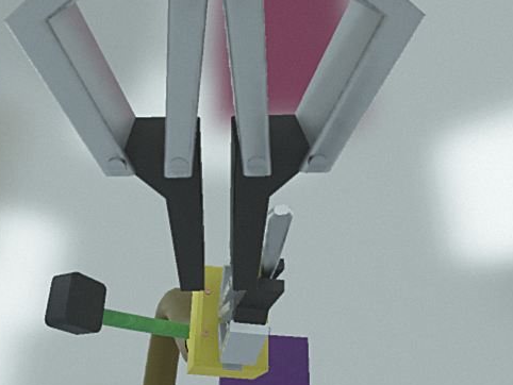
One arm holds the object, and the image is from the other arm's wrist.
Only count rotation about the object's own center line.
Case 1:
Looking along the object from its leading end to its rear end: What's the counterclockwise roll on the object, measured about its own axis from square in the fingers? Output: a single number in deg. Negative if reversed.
11
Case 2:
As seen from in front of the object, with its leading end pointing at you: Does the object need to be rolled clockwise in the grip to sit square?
Yes
